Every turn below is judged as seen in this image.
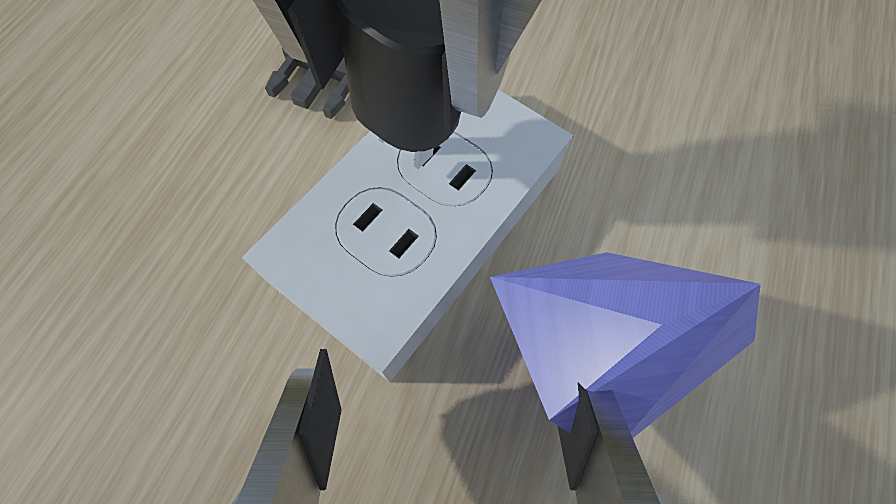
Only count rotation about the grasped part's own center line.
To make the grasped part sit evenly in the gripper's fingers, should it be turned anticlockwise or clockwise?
anticlockwise
